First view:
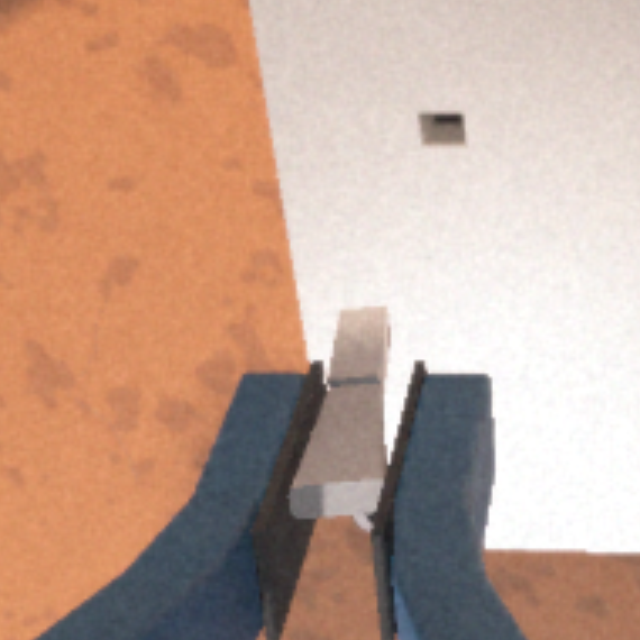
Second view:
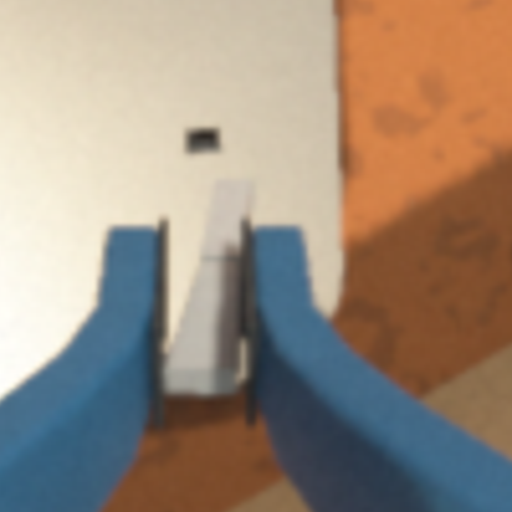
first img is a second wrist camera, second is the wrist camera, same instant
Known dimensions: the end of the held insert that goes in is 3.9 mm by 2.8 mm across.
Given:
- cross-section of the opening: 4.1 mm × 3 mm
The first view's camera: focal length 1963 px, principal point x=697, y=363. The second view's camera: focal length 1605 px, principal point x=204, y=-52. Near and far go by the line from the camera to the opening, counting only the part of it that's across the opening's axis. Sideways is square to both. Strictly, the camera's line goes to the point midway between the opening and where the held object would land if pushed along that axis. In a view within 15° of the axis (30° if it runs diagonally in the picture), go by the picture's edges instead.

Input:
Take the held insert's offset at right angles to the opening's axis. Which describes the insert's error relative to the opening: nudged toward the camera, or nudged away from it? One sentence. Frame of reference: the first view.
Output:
It's nudged away from the camera.

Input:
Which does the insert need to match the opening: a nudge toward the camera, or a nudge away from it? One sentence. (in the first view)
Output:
It needs a nudge toward the camera.

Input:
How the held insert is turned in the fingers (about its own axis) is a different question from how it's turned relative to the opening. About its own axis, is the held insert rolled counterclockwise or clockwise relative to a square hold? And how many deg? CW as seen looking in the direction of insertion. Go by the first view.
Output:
Counterclockwise, 3°

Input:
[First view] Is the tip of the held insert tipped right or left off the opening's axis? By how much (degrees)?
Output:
Left, 7°

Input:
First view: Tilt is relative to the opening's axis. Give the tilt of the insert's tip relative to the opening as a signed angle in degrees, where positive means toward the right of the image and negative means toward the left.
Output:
-7°

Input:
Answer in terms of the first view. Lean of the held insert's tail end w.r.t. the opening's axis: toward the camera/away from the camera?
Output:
Toward

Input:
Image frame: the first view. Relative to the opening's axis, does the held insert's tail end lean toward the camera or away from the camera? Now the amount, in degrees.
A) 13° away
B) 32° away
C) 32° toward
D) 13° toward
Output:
D
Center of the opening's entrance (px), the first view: x=442, y=129
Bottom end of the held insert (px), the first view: x=365, y=322
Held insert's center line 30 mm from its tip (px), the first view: x=342, y=478
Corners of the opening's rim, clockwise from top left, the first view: x=419, y=114, x=461, y=113, x=465, y=143, x=422, y=143
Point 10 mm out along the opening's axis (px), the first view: x=416, y=172
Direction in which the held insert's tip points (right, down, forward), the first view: [-0.10, -0.37, 0.92]
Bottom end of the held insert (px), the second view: x=234, y=191
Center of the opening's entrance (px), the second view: x=203, y=140
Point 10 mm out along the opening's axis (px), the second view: x=213, y=169
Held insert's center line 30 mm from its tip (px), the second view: x=203, y=358
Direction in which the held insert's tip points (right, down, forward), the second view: [0.10, -0.34, 0.94]
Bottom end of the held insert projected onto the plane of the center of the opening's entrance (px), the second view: x=201, y=104
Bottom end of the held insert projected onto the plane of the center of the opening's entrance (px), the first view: x=447, y=175

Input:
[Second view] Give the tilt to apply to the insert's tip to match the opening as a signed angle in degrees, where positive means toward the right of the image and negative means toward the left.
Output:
-14°

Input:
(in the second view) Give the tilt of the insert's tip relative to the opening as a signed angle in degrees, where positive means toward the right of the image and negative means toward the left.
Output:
+14°
